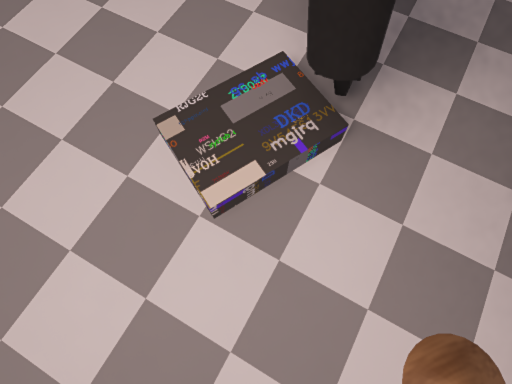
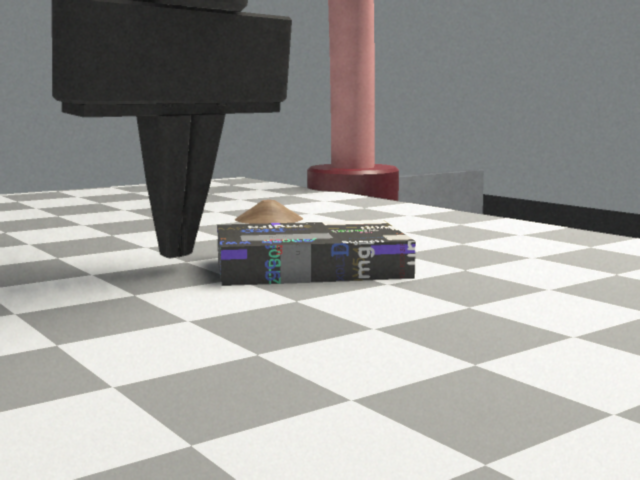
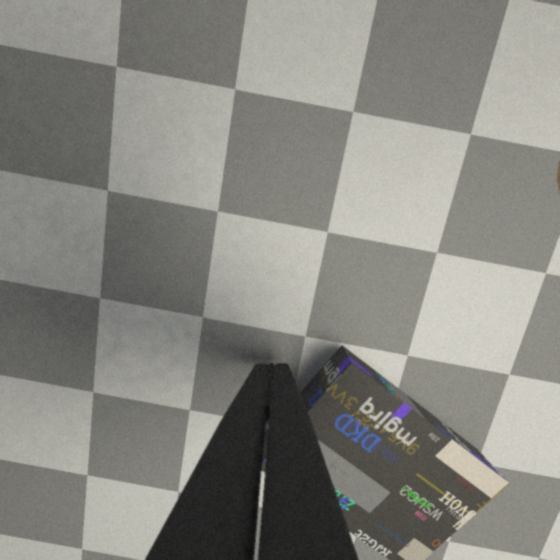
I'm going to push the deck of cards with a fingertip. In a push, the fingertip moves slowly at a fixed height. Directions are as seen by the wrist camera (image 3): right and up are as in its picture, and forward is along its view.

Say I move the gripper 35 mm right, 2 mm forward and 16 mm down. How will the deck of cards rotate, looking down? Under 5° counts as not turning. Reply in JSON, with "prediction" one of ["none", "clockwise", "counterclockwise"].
{"prediction": "clockwise"}

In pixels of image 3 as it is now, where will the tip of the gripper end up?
(343, 400)

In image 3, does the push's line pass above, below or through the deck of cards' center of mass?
Above it
